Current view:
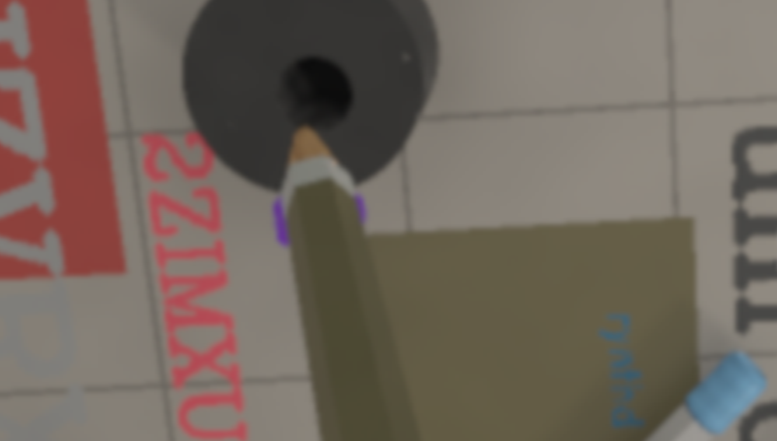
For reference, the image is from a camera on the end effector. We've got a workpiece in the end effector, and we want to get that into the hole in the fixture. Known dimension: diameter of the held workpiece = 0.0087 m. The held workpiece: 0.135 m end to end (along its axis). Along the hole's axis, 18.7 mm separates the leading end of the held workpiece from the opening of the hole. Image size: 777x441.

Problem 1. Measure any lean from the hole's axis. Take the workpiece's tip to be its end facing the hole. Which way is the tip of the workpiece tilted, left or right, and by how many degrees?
Left, 15 degrees
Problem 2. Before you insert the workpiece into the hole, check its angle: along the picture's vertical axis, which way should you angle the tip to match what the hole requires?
Down
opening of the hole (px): [314, 94]
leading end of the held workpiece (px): [302, 122]
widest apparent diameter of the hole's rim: 78 px
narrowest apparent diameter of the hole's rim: 74 px
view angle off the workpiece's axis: 26°
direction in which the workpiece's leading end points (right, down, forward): [-0.27, -0.44, 0.86]
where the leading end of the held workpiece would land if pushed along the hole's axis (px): [326, 94]
